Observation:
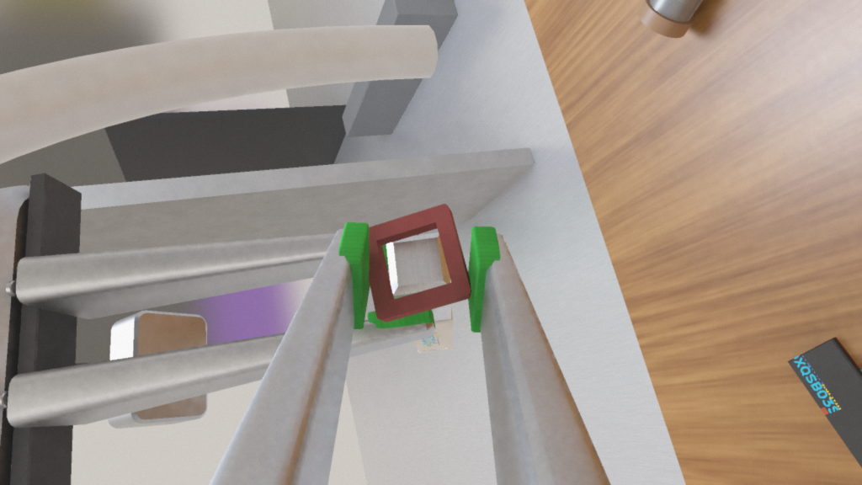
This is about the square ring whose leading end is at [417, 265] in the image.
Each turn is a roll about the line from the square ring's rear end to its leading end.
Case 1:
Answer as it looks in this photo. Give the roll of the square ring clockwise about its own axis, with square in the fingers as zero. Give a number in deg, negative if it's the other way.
-15
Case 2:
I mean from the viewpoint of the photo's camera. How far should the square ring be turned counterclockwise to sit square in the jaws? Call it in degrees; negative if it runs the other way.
-15
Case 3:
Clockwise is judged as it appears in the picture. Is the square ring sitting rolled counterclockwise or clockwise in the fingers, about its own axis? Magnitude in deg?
counterclockwise, 15°
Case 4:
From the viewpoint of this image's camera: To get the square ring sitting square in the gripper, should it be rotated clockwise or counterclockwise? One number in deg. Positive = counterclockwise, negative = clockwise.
-15
